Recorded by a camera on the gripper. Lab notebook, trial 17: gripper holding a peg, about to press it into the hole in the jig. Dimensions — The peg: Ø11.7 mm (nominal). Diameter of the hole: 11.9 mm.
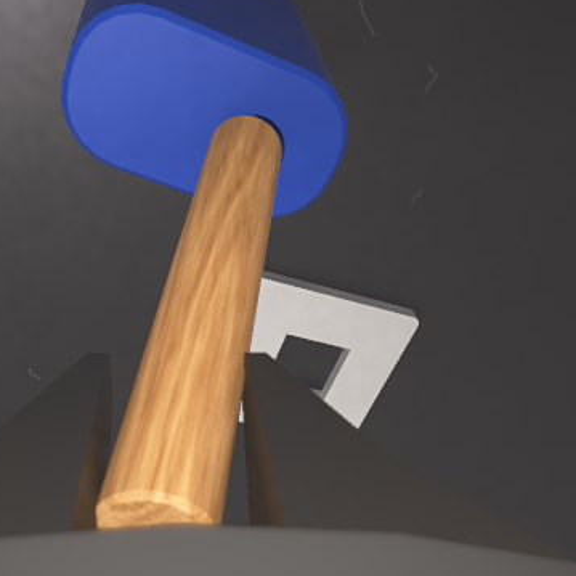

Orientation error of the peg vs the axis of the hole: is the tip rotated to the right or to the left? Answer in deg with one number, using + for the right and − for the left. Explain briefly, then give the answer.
Tip at [246, 149]
50 mm back along its center line: [200, 341]
If it were straight, that would be at [278, 327]
The difference has a component of 79.1 px to the left
At about 8.71 px/mm, that's 79.1 / 8.71 = 9.1 mm
Its tail end leans asin(9.1 / 50) = 10° that way, so its tip points to the right
Answer: 10
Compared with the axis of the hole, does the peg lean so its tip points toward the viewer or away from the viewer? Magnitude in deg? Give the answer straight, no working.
0°
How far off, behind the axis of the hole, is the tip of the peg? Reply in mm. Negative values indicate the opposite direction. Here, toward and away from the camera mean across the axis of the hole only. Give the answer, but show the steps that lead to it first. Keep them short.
Tip at [246, 149], hole at [250, 149]
Gap along the axis ≈ 7.1 mm
Pushed straight in, it lands at [242, 132]
Its miss has a component of 18.1 px toward the viewer
Scale that way ≈ 5.8 px/mm
Offset = 18.1 / 5.8 = 3.1 mm
Answer: -3.1
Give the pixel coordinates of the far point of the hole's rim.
[256, 182]
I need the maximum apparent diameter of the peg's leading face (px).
64
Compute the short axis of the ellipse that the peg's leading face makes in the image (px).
61
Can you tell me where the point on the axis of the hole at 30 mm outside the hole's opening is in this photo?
[266, 234]
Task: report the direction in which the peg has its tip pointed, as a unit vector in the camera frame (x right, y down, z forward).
[0.13, -0.70, 0.71]
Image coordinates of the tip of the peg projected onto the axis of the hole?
[253, 167]
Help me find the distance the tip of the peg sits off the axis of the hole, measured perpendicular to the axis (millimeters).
3.2
